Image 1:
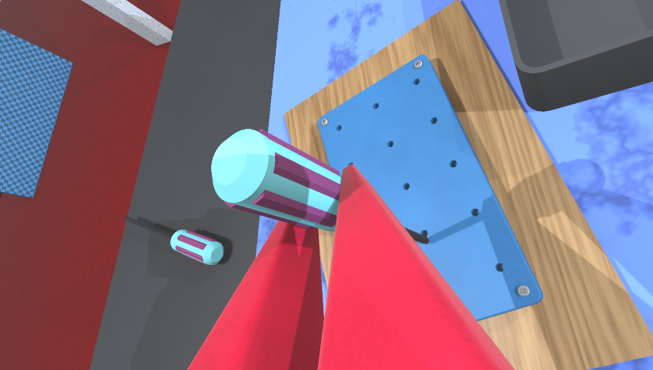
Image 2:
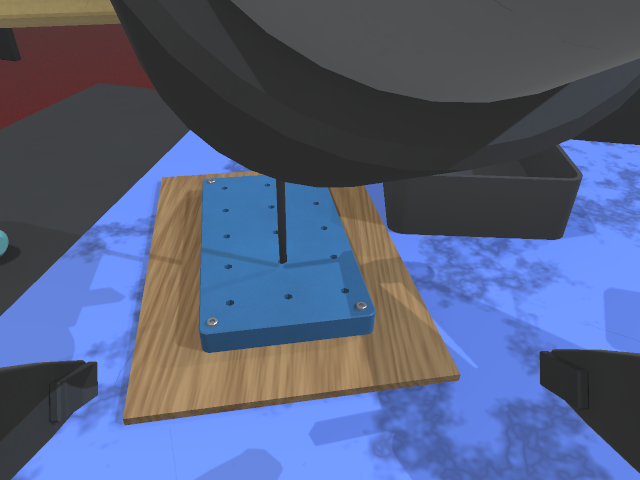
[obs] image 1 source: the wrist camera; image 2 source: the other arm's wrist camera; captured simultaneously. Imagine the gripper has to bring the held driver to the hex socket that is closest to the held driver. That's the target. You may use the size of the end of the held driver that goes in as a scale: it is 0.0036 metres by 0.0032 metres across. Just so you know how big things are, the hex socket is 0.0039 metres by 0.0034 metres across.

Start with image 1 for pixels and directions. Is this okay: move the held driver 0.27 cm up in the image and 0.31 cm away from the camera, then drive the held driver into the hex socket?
No. Roll the held driver 3.8° clockwise, as seen from its rear end. Then make that move, and push it straight in.
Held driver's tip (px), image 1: (425, 240)
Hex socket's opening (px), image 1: (424, 233)
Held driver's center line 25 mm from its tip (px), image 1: (405, 232)
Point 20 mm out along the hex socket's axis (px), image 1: (408, 226)
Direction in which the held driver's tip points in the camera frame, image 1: [0.53, 0.24, 0.81]
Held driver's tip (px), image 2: (283, 261)
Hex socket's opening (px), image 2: (281, 261)
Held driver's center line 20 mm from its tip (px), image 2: (281, 224)
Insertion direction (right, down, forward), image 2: [-0.01, 0.83, 0.56]
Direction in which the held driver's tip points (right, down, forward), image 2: [-0.01, 0.83, 0.56]
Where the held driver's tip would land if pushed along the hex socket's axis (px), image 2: (283, 266)
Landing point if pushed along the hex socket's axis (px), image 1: (427, 241)
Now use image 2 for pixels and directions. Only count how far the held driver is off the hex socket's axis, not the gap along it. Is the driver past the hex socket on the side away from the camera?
No
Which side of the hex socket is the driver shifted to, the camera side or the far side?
The camera side, 4.0 mm.
